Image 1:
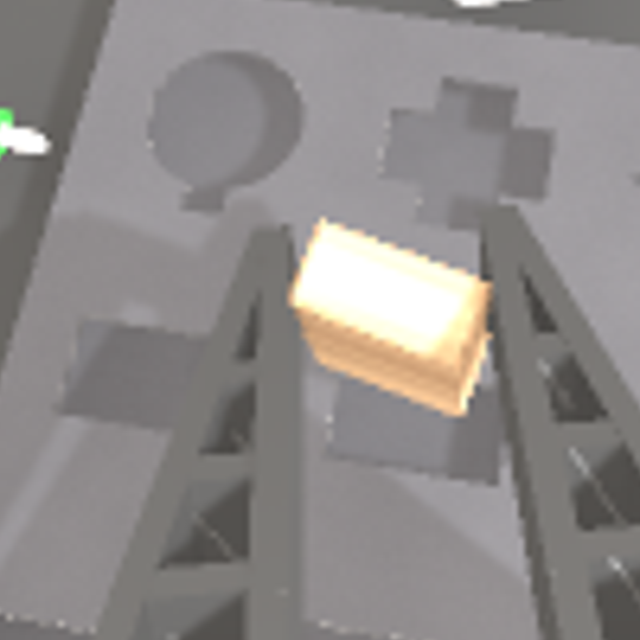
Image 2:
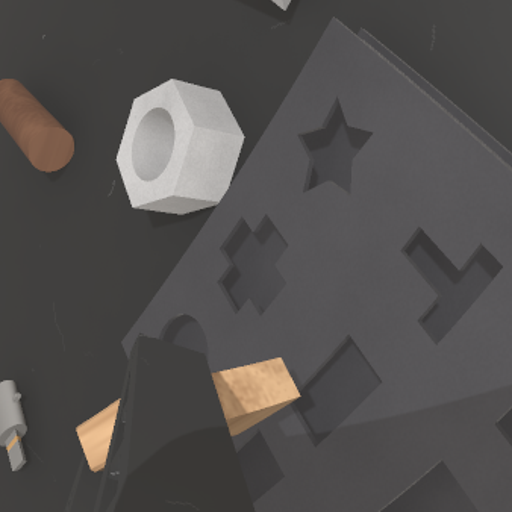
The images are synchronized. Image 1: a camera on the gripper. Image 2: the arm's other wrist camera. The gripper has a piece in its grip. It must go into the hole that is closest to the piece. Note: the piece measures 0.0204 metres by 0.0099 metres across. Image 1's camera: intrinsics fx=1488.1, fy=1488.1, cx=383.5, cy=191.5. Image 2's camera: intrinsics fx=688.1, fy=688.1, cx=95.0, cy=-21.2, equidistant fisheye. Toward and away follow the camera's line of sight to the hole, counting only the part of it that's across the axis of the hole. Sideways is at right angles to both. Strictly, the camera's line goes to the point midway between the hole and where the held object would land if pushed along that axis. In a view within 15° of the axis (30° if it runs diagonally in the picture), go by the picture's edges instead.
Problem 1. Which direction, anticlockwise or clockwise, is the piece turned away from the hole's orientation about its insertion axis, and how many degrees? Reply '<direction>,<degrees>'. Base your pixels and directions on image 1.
clockwise,12
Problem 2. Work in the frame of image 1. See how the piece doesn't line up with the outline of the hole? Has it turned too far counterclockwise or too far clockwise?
clockwise
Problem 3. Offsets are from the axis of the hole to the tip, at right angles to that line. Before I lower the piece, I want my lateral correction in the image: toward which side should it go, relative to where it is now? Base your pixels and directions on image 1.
The right.
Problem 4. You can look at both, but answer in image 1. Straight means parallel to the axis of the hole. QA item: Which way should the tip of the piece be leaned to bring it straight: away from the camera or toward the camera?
The tip should be leaned 9° toward the camera.
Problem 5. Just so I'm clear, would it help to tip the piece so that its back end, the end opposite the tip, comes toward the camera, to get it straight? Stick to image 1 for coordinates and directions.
No
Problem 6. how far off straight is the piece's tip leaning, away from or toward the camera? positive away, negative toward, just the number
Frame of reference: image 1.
+9°
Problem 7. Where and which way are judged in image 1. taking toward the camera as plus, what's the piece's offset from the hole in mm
-3 mm
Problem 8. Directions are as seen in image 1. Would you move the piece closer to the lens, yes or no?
Yes
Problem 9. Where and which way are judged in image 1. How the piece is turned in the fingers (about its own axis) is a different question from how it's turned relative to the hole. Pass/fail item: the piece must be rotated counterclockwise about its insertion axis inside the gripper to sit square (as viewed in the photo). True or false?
True
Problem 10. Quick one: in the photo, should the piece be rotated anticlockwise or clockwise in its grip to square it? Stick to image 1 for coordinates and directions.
It should be rotated anticlockwise in its grip.
